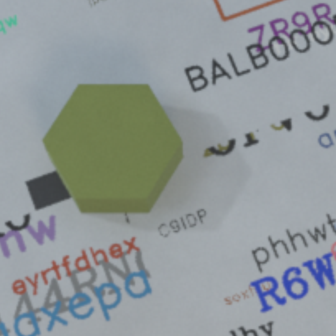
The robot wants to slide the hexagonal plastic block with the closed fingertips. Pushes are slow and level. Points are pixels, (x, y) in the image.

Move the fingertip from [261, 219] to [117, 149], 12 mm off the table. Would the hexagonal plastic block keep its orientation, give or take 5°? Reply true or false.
true

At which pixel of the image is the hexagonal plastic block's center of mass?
[114, 149]

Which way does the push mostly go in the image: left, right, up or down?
left
